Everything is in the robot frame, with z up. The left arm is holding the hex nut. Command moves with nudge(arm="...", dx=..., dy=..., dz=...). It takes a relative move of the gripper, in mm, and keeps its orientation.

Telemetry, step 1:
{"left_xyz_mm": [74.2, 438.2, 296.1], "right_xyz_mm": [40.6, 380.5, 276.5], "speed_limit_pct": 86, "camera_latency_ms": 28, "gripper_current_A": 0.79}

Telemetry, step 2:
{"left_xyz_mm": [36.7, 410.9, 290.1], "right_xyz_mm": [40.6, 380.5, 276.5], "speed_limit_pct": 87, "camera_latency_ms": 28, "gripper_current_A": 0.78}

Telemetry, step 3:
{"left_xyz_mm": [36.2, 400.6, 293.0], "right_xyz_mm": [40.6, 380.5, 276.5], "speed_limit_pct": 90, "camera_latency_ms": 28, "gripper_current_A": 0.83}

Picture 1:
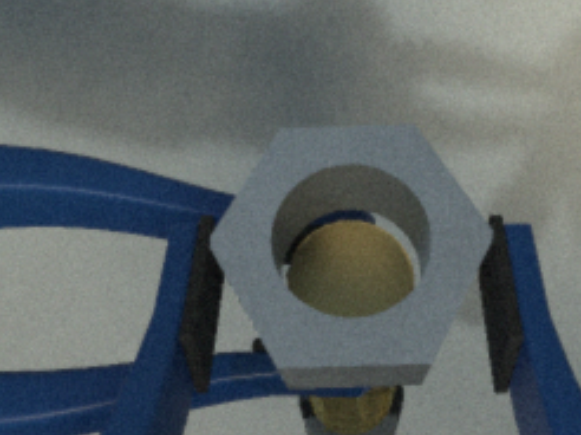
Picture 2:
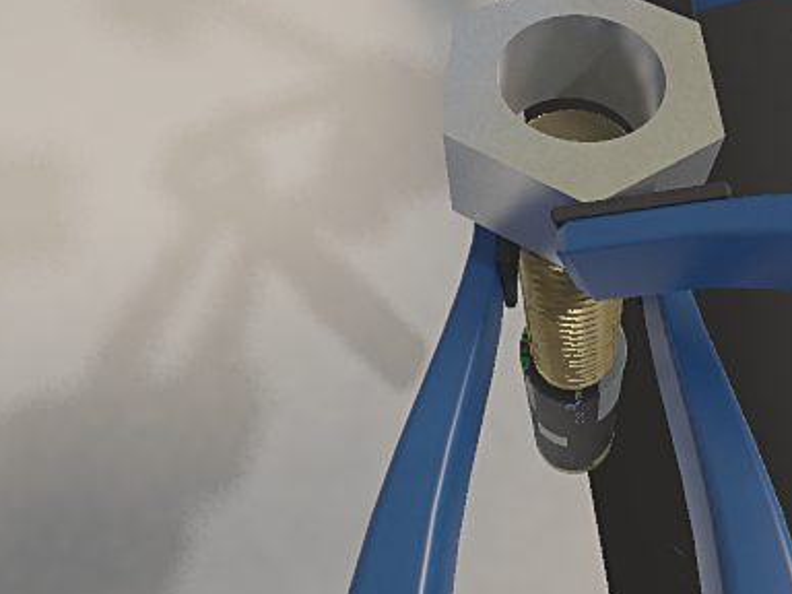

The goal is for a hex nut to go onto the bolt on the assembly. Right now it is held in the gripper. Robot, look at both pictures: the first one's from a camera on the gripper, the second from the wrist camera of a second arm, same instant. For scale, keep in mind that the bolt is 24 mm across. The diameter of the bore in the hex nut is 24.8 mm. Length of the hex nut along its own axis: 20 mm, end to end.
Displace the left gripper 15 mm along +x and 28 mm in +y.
nudge(arm="left", dx=15.0, dy=28.0, dz=0.0)
